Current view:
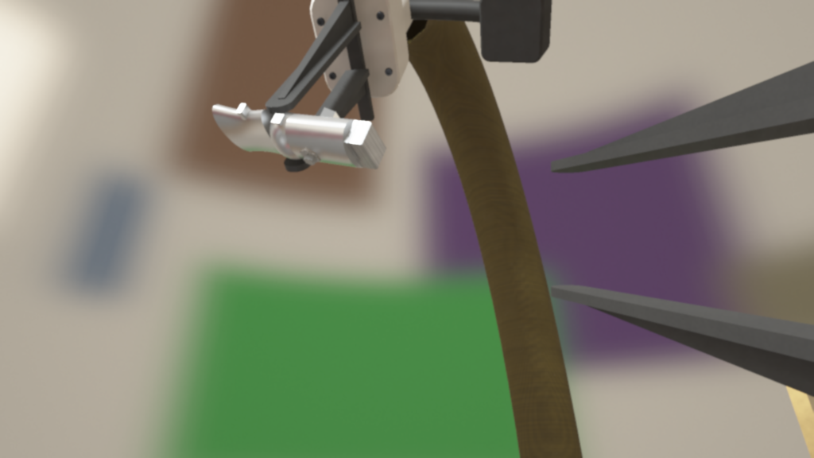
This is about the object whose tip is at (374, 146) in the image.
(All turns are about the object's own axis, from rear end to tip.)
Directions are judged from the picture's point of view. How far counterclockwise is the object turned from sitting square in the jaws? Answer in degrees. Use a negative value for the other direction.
27

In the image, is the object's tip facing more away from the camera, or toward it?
Toward
